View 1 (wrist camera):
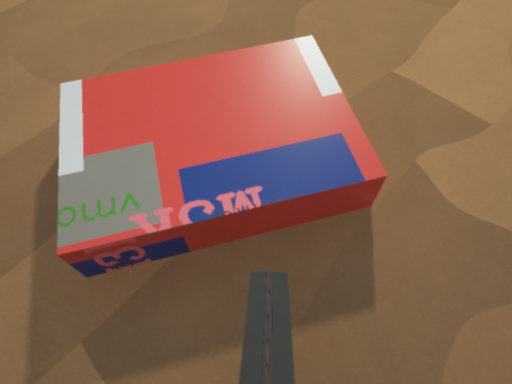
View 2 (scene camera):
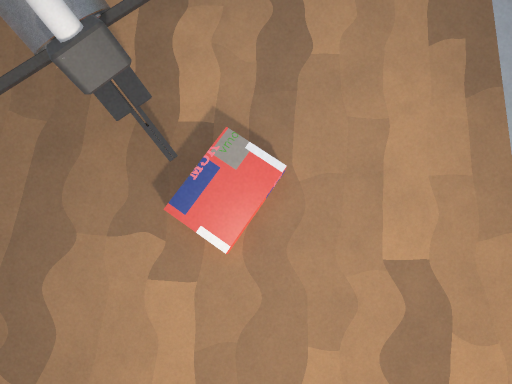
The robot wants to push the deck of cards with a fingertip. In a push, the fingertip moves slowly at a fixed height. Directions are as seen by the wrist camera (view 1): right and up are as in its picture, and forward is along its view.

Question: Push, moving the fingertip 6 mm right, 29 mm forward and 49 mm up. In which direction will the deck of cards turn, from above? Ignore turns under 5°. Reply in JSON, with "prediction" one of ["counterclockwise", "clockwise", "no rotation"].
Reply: {"prediction": "counterclockwise"}

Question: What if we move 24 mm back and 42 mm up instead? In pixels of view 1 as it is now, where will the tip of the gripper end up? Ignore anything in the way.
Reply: (273, 90)
